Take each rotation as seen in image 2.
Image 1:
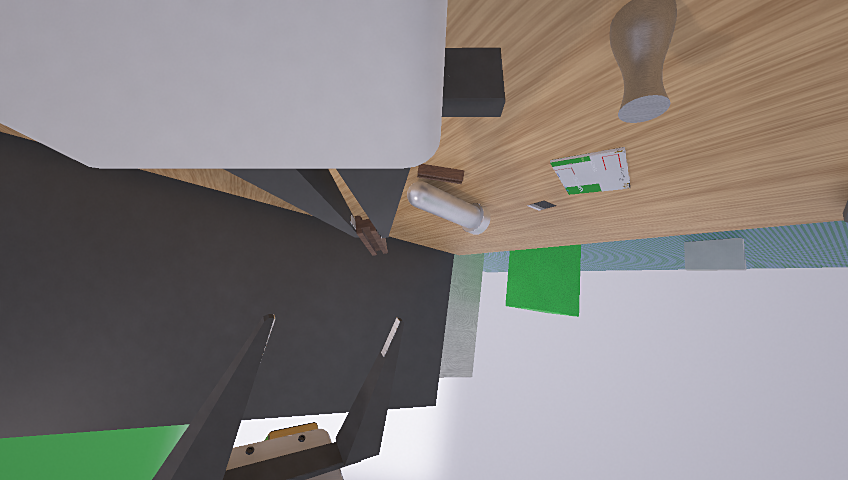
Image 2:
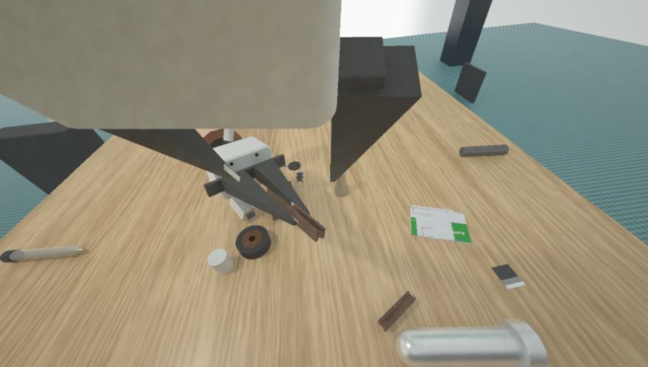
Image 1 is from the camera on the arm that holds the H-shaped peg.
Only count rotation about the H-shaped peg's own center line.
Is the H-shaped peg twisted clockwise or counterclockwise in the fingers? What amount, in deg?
clockwise, 11°

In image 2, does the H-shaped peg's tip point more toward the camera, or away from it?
toward
